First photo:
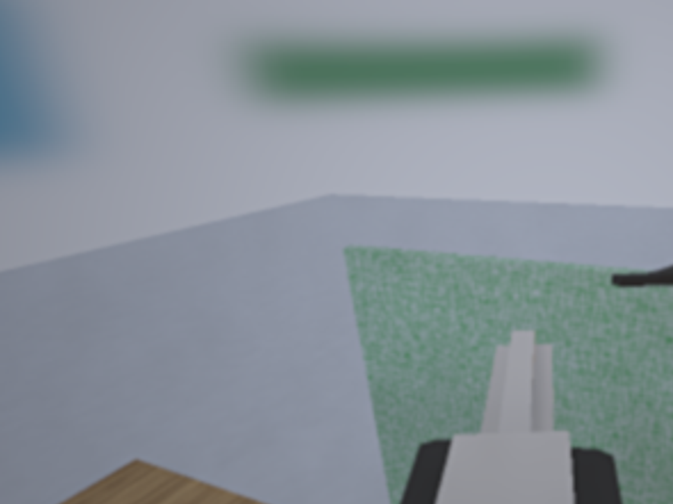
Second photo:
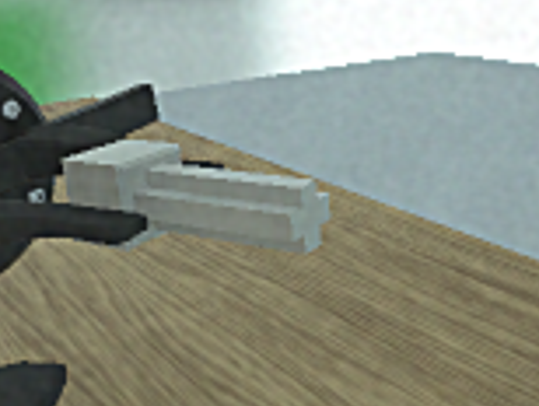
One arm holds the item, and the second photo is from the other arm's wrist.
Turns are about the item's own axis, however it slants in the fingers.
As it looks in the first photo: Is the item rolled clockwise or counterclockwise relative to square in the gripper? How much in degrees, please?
7° counterclockwise
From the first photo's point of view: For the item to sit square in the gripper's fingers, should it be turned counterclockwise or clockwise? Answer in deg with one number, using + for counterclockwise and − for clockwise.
-7
